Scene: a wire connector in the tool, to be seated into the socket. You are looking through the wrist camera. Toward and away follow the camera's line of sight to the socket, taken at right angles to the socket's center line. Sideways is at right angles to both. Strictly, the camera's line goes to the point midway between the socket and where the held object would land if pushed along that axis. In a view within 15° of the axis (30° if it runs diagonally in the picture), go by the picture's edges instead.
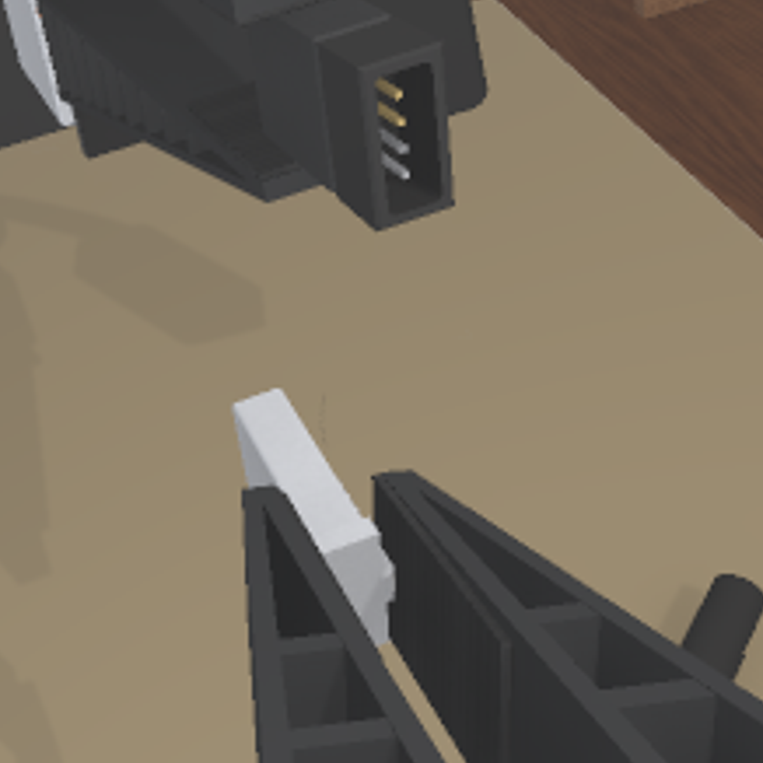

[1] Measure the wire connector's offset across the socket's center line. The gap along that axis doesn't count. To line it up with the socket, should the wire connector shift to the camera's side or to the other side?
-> the camera's side
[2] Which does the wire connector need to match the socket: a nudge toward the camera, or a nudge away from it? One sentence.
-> It needs a nudge toward the camera.
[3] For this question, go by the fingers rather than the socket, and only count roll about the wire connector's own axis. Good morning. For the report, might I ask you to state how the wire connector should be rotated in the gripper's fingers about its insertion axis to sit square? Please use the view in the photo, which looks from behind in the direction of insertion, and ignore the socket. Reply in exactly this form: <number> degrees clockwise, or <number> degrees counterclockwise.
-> 10.6 degrees clockwise
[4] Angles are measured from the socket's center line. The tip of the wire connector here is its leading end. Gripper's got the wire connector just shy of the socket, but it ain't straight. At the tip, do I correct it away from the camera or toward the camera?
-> Away
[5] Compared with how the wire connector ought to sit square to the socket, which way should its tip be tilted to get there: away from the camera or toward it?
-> Away from the camera
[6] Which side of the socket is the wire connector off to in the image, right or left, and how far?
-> Left, 32.0 mm
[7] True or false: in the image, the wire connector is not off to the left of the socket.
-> False
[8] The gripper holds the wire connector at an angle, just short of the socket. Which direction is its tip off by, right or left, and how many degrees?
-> Right, 4.3 degrees
